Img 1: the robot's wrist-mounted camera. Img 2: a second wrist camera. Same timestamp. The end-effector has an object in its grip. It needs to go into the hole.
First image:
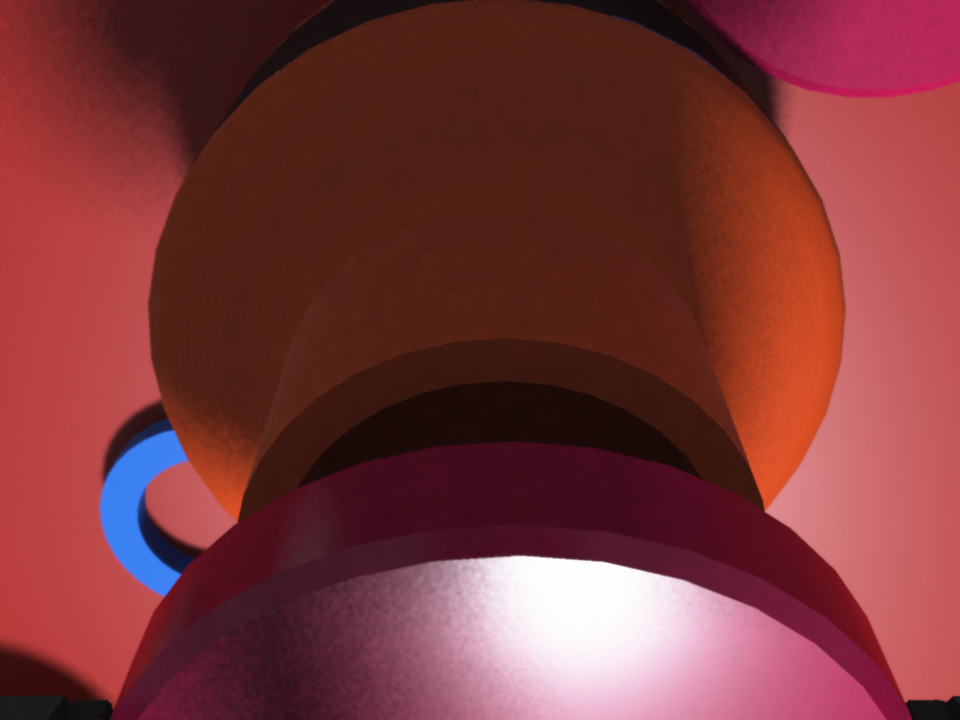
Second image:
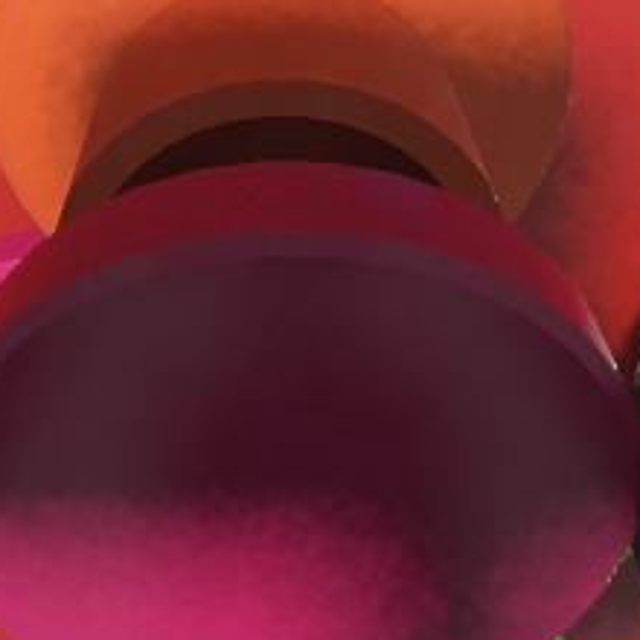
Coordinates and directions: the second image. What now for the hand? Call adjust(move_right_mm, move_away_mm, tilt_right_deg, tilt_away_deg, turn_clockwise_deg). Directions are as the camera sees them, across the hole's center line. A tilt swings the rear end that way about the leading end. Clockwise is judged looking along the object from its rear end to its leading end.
adjust(0.1, 0.0, 0, 0, 0)
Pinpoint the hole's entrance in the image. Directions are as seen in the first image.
[501, 573]
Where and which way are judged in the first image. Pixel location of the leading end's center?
[502, 587]
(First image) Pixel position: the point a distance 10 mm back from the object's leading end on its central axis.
[505, 688]
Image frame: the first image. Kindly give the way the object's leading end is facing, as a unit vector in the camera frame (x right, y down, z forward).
[0.00, -0.49, 0.87]
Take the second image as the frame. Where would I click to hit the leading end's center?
[279, 294]
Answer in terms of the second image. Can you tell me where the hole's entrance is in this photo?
[280, 282]
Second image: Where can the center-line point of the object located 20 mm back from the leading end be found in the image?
[285, 486]
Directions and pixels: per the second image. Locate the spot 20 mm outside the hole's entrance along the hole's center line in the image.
[285, 467]
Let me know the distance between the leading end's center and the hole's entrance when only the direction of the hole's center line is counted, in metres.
0.0016 m
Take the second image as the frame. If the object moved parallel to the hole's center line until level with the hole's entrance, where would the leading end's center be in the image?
[279, 282]
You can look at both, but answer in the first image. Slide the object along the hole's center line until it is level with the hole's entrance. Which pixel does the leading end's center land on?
[502, 573]
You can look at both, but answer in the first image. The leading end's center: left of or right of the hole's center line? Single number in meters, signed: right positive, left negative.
0.0001
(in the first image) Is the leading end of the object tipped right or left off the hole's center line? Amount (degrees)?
right, 0.1 deg
